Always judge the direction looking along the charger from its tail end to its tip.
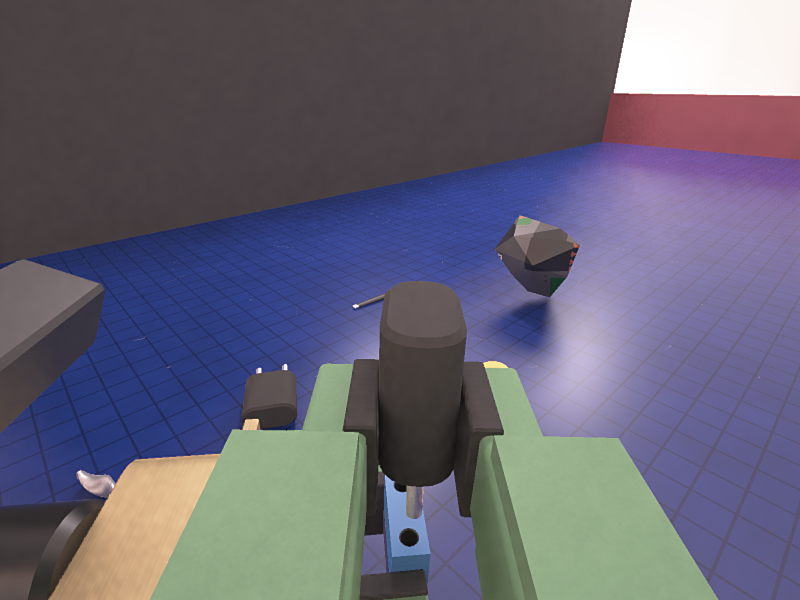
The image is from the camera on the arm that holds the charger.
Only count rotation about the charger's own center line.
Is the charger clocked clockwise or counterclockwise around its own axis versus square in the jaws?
Clockwise
